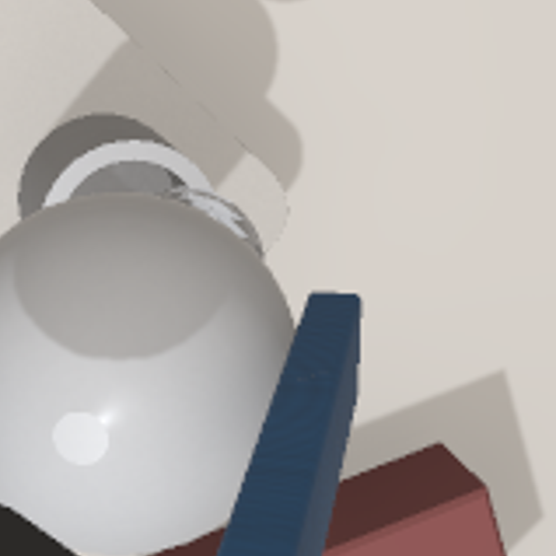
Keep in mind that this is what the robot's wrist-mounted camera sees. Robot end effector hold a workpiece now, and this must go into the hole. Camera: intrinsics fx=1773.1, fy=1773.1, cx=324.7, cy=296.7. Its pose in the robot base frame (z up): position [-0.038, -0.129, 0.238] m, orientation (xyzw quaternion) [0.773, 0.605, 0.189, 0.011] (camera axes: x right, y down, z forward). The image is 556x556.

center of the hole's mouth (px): [131, 231]
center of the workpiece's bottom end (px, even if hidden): [190, 261]
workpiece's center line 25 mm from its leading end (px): [146, 332]
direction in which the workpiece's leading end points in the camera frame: [0.09, -0.29, 0.95]
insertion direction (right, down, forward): [-0.28, -0.25, 0.93]
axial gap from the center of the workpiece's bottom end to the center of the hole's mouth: 24 mm
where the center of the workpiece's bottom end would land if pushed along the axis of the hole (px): [148, 215]
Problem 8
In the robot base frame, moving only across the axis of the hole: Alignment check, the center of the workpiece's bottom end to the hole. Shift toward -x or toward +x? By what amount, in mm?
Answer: +x, 1 mm
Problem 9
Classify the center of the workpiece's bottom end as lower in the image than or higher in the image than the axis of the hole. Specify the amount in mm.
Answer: higher, 2 mm
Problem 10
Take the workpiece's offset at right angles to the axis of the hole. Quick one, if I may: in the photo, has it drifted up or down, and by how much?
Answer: Up, 2 mm
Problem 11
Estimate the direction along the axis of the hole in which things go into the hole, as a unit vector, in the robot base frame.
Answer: [0.00, 0.00, -1.00]
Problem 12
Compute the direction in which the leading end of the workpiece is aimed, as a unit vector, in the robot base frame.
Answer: [0.04, 0.37, -0.93]
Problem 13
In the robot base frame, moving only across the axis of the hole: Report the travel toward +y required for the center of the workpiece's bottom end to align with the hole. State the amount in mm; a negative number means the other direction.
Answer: -2
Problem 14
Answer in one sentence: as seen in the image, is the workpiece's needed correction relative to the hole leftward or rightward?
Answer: Its needed correction is leftward.
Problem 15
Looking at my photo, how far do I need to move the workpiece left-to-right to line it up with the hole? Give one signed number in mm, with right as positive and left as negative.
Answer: -2 mm
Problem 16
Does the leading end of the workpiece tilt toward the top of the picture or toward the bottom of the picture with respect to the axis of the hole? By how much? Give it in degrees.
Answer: up, 2°
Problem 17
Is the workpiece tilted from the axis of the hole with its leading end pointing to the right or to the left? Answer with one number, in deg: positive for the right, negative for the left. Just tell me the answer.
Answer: +22
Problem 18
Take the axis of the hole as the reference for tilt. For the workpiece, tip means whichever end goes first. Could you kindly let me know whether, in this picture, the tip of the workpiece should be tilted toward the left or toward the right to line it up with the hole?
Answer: The tip should be tilted toward the left.
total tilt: 22°
